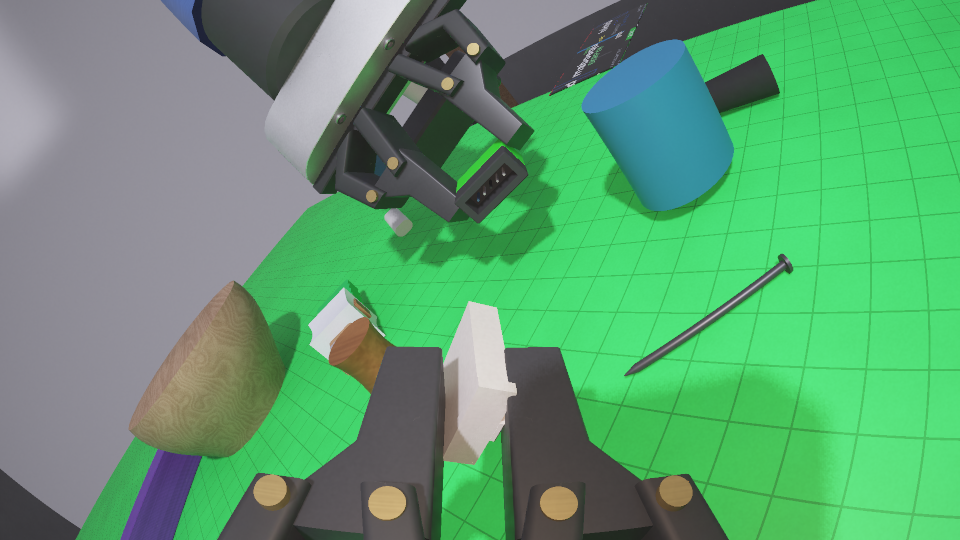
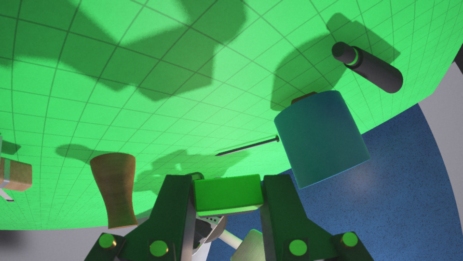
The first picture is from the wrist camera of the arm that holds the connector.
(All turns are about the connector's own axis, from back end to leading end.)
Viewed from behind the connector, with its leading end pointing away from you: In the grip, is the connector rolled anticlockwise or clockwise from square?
Clockwise
